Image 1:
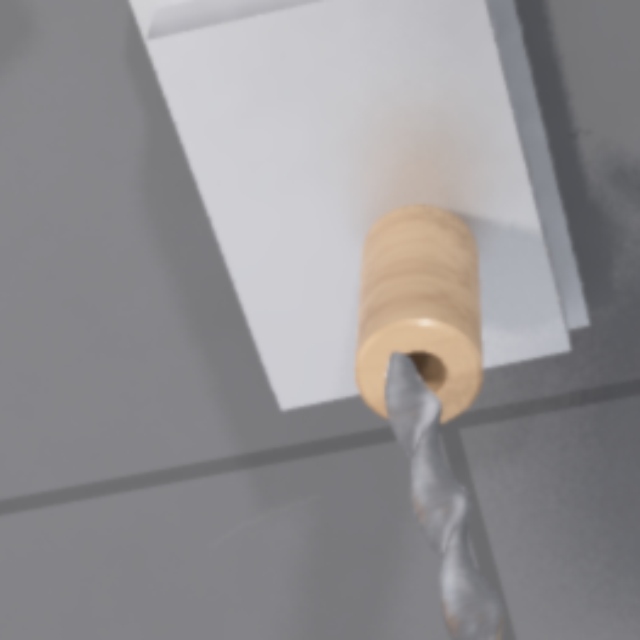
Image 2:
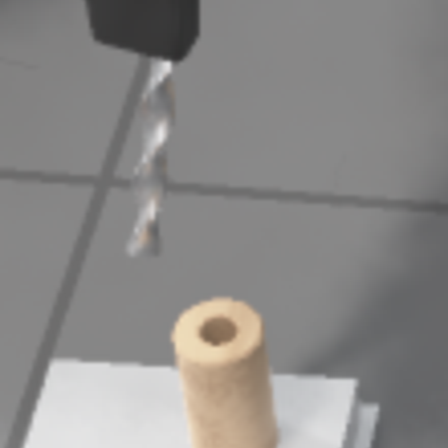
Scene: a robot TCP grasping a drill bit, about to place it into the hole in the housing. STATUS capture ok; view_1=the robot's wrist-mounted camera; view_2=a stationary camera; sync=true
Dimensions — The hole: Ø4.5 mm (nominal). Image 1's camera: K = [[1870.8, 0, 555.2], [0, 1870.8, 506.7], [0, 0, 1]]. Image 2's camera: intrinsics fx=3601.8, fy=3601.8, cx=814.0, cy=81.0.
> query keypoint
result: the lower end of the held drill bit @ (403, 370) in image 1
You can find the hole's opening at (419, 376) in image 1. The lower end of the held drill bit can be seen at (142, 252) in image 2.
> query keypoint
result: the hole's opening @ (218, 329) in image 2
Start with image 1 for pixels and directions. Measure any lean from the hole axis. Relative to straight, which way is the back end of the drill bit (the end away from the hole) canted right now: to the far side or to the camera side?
Far side

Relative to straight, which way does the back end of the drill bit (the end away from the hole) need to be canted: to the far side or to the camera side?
Camera side

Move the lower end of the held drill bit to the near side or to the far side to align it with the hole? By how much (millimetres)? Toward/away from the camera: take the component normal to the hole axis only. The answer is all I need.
far side, 8 mm

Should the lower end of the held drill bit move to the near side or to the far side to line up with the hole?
far side

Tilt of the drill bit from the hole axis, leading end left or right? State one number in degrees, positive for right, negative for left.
-11
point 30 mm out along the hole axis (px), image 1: (416, 616)
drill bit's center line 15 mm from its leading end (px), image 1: (443, 509)
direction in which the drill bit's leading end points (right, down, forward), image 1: [-0.24, -0.68, 0.69]
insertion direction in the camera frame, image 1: [-0.05, -0.60, 0.80]
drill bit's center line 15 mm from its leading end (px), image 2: (153, 147)
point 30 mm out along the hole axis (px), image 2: (190, 144)
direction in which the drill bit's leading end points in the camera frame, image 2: [-0.18, 0.81, 0.56]
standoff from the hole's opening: 11 mm
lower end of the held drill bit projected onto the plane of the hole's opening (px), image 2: (153, 319)
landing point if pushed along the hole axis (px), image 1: (405, 292)

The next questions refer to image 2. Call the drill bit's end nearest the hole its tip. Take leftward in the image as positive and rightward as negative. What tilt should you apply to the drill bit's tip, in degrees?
-12°

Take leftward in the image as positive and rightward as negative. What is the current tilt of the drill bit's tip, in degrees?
12°
